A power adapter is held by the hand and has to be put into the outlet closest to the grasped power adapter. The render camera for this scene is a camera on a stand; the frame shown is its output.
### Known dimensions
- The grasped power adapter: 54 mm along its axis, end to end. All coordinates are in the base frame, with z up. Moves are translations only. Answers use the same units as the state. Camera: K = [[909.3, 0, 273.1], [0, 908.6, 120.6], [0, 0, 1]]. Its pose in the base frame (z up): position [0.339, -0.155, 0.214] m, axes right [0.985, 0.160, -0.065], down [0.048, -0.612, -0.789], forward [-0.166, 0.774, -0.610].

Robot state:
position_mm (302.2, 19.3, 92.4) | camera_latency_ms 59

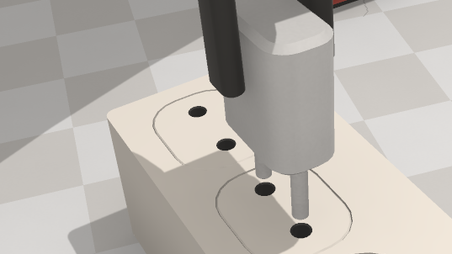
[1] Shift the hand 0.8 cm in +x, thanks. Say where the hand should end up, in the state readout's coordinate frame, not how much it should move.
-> (310.2, 19.3, 92.4)
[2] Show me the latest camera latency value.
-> 59 ms
